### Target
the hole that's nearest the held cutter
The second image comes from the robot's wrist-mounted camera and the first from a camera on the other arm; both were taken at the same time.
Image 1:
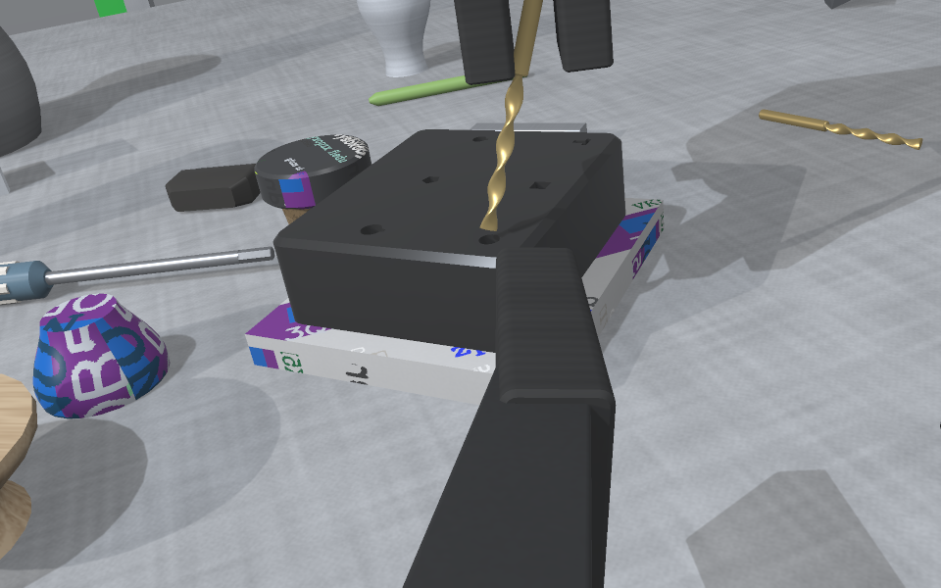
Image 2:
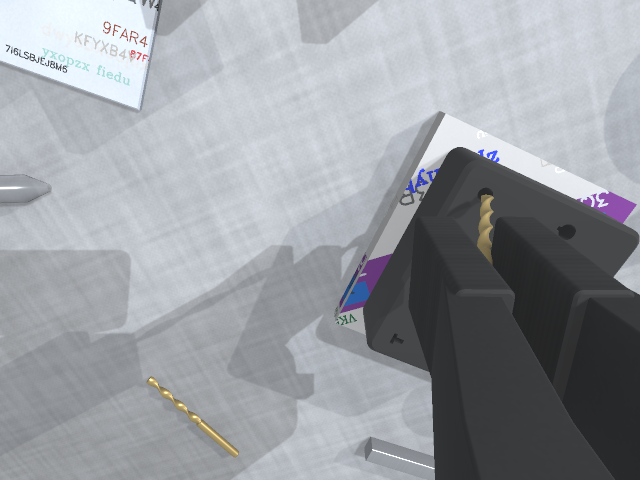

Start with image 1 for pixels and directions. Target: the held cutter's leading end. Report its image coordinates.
(488, 229)
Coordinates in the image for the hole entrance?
(489, 239)
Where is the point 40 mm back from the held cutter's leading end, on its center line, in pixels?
(526, 34)
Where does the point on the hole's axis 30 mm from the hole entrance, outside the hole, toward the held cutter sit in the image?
(469, 102)
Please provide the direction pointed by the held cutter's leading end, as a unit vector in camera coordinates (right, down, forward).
[-0.18, 0.92, 0.34]
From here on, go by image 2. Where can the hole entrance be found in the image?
(485, 195)
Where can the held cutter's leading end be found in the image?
(487, 197)
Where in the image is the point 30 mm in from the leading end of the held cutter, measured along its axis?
(484, 248)
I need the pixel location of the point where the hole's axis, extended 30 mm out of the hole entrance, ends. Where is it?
(525, 229)
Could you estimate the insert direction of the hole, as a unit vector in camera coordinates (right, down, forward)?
[0.02, -0.37, 0.93]
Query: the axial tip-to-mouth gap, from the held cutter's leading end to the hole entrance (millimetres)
2.4 mm
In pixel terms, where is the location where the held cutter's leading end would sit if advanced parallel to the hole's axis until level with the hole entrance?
(484, 195)
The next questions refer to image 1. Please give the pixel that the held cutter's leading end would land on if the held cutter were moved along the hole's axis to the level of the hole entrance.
(489, 239)
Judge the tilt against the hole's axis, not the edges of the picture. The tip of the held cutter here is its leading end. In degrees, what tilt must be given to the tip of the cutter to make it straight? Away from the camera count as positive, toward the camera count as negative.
+8°
